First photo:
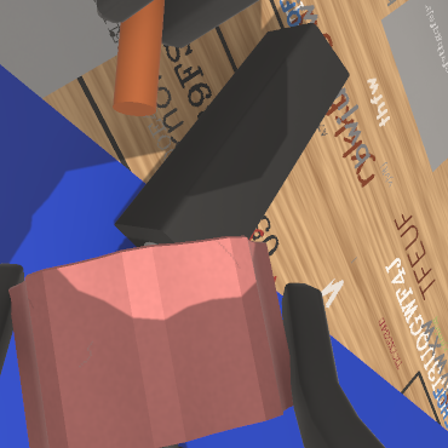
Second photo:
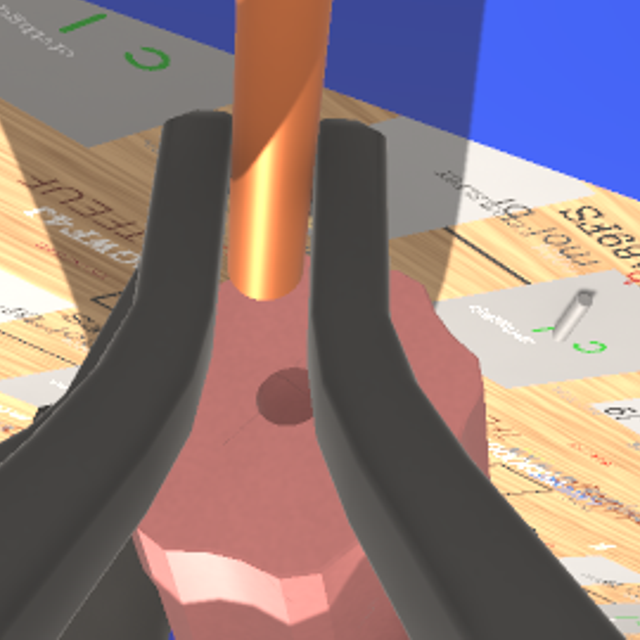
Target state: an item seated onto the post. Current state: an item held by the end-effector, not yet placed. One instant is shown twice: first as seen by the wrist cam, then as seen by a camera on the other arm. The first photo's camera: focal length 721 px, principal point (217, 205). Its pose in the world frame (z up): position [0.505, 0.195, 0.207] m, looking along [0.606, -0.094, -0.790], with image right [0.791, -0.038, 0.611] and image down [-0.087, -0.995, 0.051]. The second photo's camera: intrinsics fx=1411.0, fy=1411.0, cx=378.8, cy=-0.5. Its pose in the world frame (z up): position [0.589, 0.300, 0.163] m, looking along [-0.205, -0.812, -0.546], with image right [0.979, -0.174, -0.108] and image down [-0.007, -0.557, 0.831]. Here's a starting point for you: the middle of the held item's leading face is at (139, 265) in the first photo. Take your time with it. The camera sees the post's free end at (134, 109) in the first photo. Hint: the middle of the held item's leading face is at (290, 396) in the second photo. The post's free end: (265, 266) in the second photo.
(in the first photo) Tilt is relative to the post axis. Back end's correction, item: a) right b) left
b
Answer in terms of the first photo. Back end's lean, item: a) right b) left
a
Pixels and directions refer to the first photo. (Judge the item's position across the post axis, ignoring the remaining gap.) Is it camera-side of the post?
No.
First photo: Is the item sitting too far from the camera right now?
Yes
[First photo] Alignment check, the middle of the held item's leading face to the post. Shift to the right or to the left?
left
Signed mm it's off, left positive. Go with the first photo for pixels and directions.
-2 mm
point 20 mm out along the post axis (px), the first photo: (122, 252)
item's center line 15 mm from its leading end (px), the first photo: (159, 377)
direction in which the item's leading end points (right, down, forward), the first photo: [-0.19, -0.96, 0.18]
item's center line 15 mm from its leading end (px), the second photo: (309, 491)
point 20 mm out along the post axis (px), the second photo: (257, 386)
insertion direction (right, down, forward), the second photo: [0.10, -0.67, -0.73]
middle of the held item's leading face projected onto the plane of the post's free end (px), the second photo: (304, 269)
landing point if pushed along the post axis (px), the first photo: (151, 114)
